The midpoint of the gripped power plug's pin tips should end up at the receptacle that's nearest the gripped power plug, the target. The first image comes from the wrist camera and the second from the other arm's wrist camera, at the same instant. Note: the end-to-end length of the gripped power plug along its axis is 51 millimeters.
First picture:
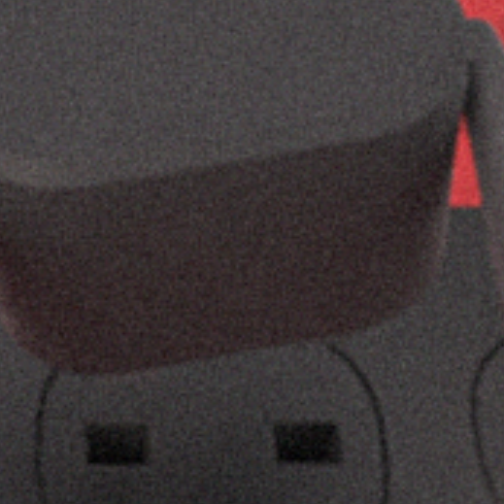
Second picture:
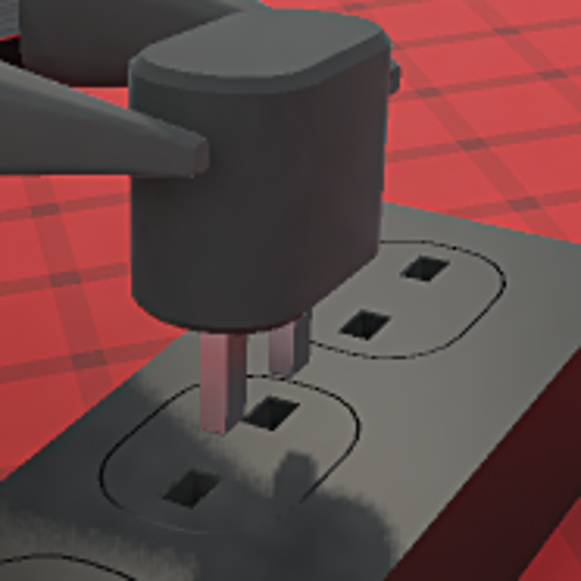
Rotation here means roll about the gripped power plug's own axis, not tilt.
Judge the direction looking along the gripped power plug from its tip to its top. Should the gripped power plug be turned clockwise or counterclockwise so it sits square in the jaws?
counterclockwise

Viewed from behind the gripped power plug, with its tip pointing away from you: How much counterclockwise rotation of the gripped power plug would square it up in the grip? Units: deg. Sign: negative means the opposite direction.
-7
